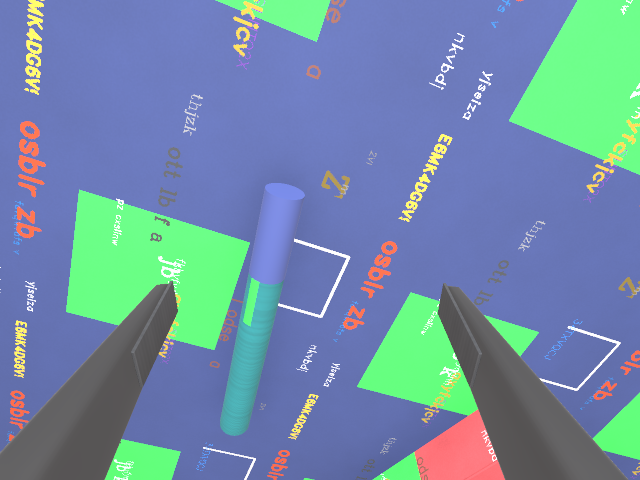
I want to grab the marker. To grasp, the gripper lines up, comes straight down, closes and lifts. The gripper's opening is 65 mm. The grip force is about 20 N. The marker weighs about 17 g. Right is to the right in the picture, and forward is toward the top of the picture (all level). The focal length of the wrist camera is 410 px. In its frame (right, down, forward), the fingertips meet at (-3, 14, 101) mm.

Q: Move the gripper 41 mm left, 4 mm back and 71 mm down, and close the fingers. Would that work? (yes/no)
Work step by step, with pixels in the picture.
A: Open fingertips: (126, 201) and (289, 203)
Their height above the table: 9 mm
Way in: a finger hits the marker at (288, 200).
Answer: no

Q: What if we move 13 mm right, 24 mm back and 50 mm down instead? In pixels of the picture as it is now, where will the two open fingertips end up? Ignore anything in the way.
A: (259, 270) and (429, 272)

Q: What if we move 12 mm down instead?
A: (188, 270) and (428, 272)

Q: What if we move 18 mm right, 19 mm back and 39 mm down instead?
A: (270, 274) and (454, 275)
